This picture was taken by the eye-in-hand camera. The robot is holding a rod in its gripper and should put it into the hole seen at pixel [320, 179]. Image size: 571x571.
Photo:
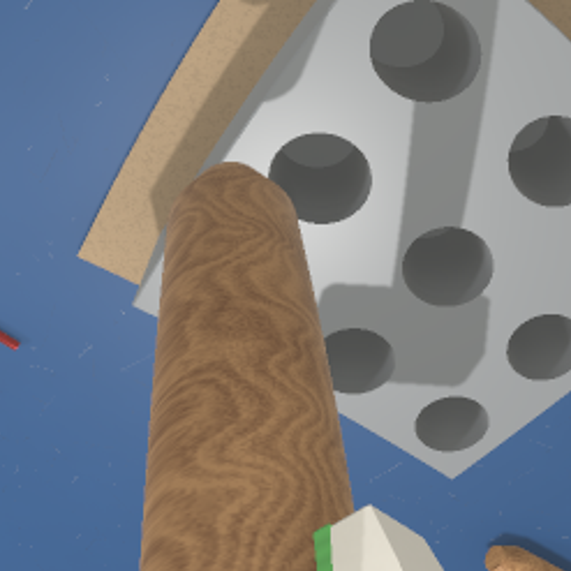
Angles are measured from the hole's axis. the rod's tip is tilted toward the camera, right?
yes
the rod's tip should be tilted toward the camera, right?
no
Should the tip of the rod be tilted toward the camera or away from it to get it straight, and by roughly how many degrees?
Away from the camera, 3.3°
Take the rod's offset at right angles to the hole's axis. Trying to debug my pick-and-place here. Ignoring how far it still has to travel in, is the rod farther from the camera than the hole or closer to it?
Closer
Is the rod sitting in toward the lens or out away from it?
in
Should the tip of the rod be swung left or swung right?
It should be swung right.
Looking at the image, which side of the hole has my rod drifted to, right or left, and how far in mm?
Left, 22.5 mm
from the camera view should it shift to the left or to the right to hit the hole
to the right
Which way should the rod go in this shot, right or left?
It should go right.
